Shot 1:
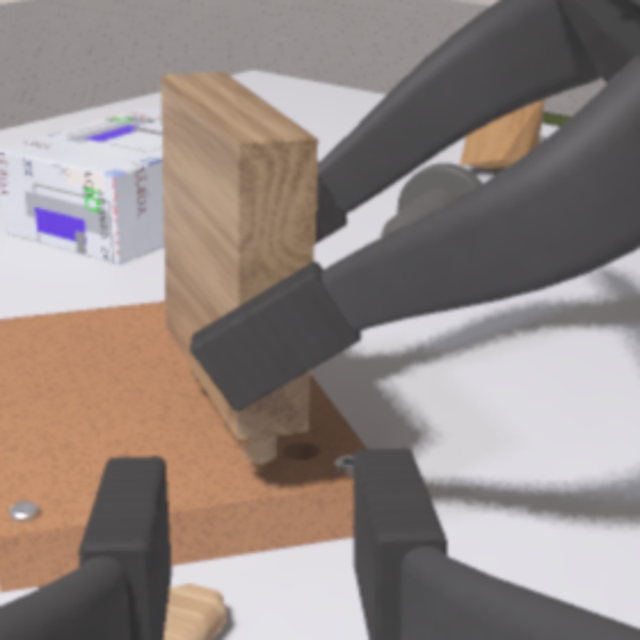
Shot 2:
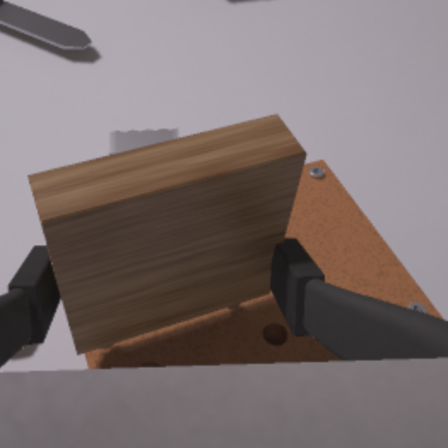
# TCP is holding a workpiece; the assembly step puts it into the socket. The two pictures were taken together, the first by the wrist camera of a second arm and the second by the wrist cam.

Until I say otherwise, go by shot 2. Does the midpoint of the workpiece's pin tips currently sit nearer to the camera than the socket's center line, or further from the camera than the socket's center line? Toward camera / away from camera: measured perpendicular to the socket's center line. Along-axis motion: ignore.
further
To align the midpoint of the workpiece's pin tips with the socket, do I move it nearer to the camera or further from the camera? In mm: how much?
nearer, 6 mm
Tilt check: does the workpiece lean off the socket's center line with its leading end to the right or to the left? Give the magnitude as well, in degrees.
left, 1.0°
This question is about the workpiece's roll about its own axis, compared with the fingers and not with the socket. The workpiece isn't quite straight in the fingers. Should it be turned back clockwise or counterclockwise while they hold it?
It should be turned back clockwise, 18.2 degrees.
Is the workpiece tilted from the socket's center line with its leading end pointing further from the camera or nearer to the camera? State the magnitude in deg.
further, 1.2°
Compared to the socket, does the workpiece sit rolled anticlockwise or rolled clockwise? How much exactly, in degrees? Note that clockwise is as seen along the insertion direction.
anticlockwise, 1.4°
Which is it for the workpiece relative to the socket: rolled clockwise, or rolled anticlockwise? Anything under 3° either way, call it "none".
none
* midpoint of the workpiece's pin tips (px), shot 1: (230, 414)
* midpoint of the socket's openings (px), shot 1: (273, 410)
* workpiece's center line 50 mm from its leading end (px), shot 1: (232, 131)
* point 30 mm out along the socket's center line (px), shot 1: (273, 256)
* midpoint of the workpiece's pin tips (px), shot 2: (168, 319)
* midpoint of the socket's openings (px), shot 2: (213, 353)
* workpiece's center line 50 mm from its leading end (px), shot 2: (169, 180)
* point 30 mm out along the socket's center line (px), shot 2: (220, 284)
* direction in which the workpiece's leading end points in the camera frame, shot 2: [0.01, 0.62, 0.78]
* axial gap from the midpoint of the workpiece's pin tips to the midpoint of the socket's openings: 5 mm
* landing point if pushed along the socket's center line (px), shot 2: (168, 328)
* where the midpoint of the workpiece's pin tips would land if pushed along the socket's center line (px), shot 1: (231, 437)
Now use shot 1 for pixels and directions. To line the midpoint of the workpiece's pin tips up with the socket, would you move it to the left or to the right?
right
